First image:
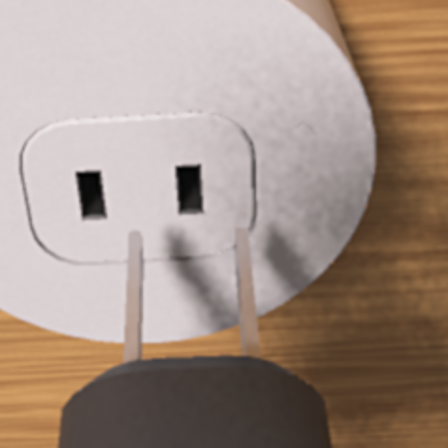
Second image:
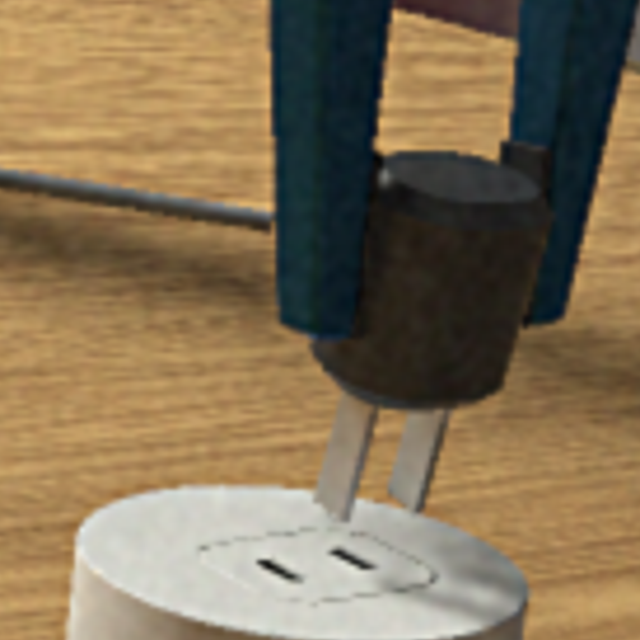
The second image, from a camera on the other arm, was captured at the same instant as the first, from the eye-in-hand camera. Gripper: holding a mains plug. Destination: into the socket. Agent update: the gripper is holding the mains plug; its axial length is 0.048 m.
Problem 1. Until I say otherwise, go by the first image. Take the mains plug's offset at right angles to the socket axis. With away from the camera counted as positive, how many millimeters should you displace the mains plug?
-1.3 mm
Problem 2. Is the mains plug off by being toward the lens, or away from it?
Away from the lens, 1.3 mm.
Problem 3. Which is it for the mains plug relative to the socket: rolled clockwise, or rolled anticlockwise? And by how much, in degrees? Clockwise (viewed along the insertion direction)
2° clockwise
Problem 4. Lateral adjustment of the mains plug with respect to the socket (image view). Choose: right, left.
Left
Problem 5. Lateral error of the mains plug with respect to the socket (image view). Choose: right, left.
Right
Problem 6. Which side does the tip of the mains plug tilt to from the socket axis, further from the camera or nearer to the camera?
Nearer
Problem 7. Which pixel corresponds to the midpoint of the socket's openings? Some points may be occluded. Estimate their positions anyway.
(140, 192)
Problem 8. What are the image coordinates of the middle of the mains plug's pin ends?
(188, 243)
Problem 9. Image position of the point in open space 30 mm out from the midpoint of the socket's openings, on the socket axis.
(130, 398)
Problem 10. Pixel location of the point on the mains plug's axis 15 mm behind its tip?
(192, 361)
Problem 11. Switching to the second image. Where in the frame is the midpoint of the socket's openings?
(318, 564)
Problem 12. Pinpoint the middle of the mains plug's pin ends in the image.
(367, 508)
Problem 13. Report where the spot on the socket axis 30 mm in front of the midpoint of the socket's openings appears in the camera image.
(346, 346)
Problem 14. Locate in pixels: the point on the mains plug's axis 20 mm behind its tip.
(404, 373)
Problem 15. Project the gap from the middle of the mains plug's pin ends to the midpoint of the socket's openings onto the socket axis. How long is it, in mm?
7.8 mm
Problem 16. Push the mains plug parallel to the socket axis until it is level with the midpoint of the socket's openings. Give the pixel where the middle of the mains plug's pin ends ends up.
(360, 563)
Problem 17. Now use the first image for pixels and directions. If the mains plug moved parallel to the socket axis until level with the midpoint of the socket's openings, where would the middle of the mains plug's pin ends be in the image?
(187, 200)
